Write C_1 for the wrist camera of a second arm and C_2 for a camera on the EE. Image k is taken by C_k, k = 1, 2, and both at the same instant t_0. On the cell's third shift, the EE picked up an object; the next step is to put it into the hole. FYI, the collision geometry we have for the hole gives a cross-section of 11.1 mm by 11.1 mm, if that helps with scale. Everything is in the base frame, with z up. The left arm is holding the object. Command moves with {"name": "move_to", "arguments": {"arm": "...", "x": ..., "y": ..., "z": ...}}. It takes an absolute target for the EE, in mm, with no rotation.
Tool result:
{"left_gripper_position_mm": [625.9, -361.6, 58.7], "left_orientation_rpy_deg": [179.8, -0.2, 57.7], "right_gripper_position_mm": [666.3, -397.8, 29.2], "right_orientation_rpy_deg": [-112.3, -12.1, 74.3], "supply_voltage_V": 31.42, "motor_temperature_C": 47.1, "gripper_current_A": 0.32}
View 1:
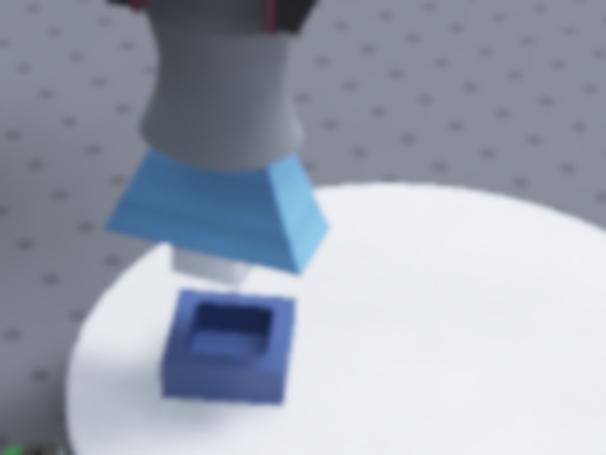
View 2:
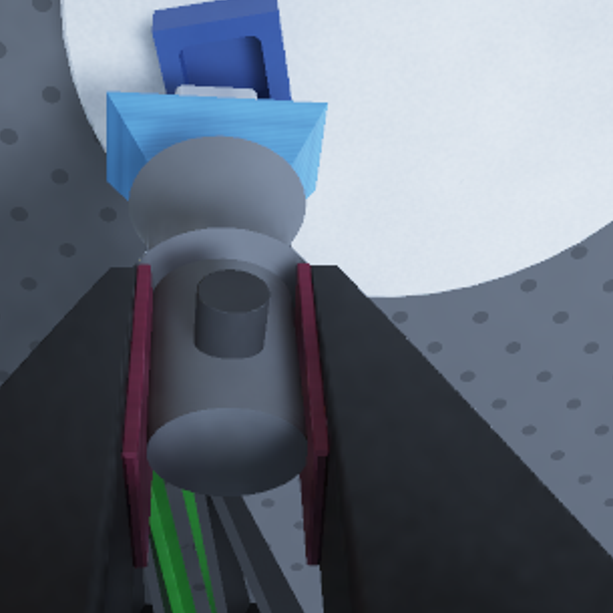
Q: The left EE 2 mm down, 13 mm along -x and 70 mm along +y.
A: {"name": "move_to", "arguments": {"arm": "left", "x": 612.9, "y": -291.6, "z": 56.7}}

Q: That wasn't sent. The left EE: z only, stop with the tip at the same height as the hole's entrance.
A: {"name": "move_to", "arguments": {"arm": "left", "x": 625.9, "y": -361.6, "z": 47.7}}
